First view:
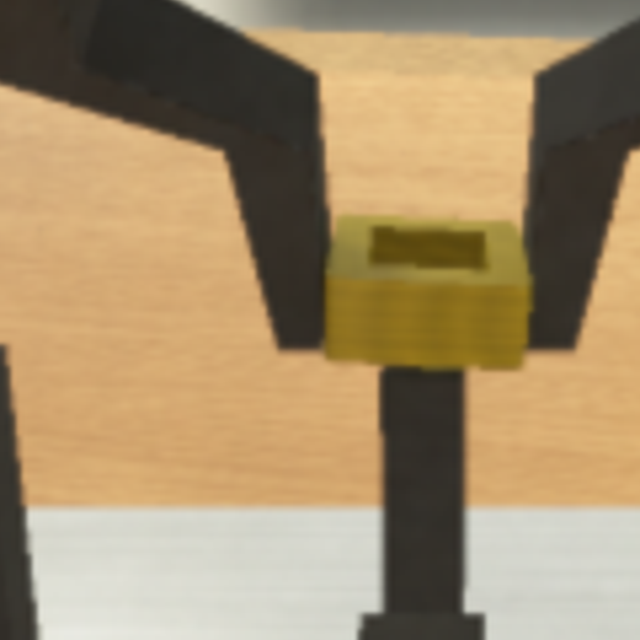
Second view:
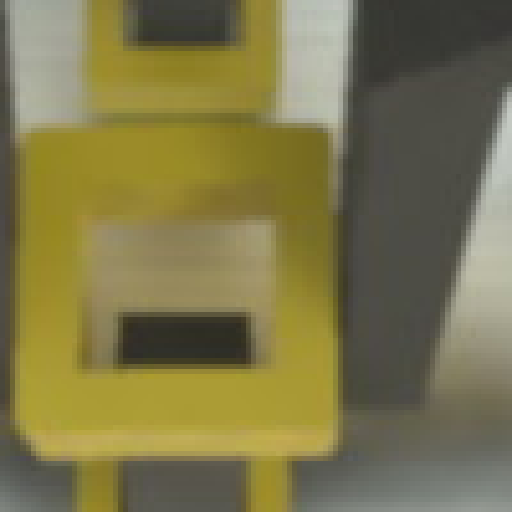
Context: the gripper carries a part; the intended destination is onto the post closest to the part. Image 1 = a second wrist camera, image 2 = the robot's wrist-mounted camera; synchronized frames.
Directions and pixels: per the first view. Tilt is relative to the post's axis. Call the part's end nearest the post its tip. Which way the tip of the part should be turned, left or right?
It should be turned to the right.
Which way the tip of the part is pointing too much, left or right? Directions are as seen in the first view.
It points too much to the left.
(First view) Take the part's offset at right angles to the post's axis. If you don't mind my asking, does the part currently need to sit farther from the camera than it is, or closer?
farther
